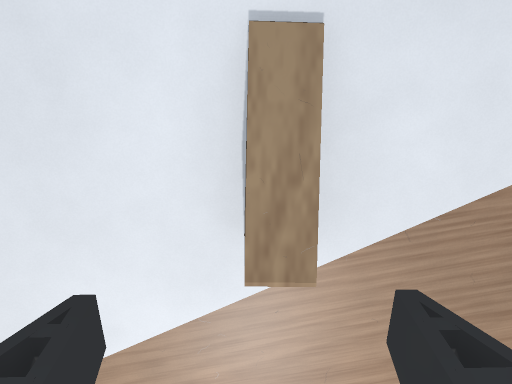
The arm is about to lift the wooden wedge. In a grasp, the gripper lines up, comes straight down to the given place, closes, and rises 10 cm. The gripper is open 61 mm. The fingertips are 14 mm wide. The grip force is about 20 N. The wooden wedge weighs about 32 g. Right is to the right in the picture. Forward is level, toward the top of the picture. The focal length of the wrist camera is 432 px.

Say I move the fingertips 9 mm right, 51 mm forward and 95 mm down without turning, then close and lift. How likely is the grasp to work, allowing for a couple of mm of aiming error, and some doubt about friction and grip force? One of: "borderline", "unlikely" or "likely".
borderline

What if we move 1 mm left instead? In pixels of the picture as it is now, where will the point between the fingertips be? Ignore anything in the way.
[240, 319]
